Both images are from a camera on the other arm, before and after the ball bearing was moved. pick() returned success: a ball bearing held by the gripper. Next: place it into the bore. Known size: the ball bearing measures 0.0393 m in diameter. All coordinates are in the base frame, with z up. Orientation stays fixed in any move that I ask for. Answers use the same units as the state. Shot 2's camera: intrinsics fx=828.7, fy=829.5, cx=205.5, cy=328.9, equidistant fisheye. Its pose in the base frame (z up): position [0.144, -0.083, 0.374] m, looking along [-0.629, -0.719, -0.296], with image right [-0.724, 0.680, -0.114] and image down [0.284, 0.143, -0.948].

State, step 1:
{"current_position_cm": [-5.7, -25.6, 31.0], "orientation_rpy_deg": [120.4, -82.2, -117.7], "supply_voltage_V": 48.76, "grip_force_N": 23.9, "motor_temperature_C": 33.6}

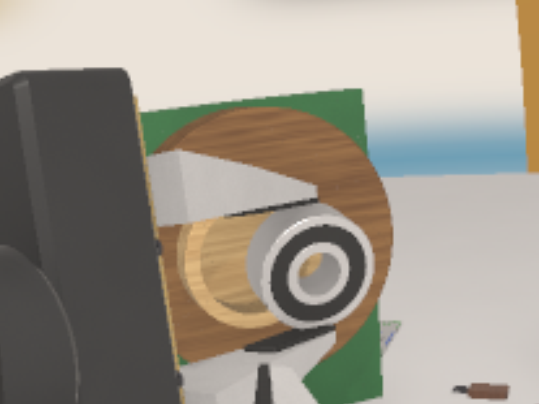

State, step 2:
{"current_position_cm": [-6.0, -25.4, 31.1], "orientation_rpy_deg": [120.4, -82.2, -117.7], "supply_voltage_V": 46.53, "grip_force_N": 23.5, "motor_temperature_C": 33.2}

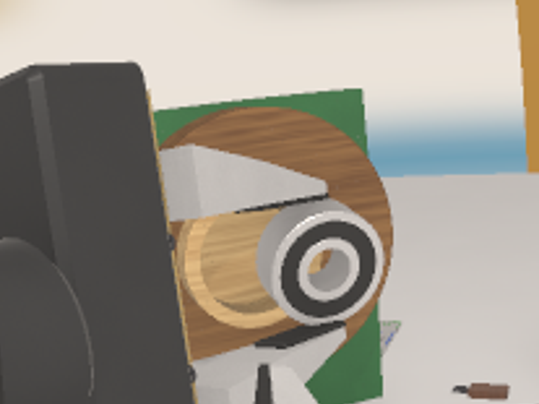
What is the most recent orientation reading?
[120.4, -82.2, -117.7]
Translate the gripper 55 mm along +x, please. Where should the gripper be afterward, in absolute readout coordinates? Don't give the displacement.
[-0.5, -25.4, 31.1]
